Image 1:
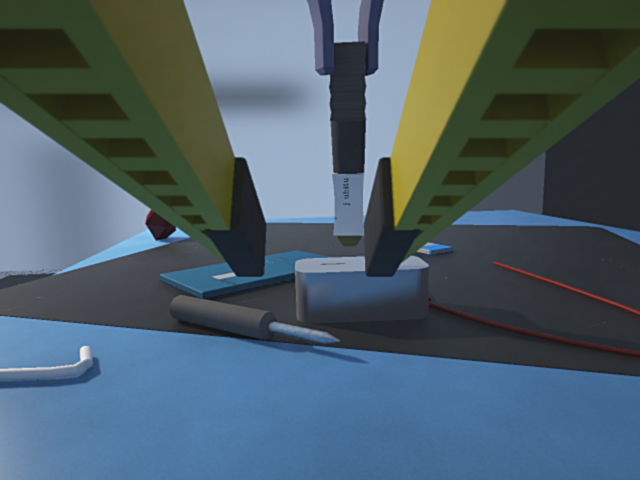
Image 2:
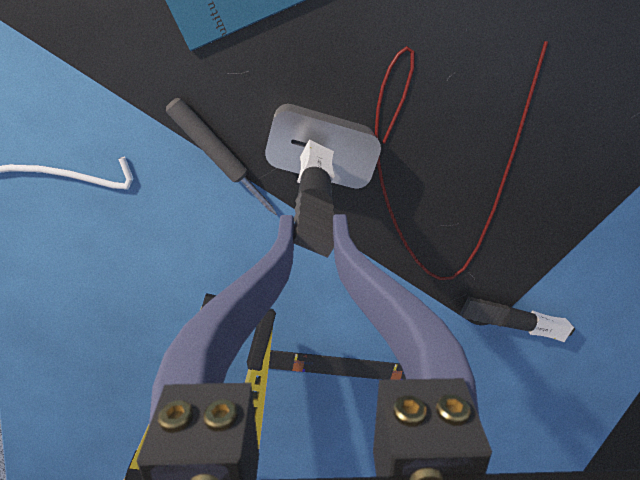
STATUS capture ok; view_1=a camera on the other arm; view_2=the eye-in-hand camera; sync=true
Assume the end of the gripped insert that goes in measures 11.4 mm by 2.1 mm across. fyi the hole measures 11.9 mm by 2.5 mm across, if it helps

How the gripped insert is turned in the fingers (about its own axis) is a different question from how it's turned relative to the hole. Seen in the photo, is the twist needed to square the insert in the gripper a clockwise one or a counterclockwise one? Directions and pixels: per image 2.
It's a counterclockwise twist.

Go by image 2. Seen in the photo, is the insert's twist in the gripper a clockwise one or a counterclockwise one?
It's a clockwise twist.

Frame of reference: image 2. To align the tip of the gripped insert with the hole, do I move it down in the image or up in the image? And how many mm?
up, 0.7 mm

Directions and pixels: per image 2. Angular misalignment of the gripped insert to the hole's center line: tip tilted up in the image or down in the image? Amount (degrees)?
up, 8 degrees

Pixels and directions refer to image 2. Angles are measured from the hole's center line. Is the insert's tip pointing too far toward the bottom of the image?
No

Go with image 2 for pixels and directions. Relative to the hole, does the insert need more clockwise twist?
No.

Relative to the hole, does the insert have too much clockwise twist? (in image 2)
Yes.

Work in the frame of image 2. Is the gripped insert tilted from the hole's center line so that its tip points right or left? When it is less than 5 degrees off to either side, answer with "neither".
neither

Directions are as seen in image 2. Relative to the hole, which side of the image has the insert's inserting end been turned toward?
Right
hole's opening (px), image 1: [333, 263]
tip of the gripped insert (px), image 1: [349, 245]
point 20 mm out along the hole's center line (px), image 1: [332, 221]
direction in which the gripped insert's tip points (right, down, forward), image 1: [0.03, 0.95, 0.31]
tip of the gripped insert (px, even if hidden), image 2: [317, 149]
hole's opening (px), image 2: [301, 144]
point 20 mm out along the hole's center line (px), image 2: [301, 154]
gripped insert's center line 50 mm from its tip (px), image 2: [315, 195]
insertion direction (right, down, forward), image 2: [-0.05, -0.43, 0.90]
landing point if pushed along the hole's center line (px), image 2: [316, 145]
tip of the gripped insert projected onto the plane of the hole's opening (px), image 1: [349, 262]

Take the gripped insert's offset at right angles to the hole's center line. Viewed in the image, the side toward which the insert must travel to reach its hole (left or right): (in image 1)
Left

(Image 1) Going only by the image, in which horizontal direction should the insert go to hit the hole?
Leftward
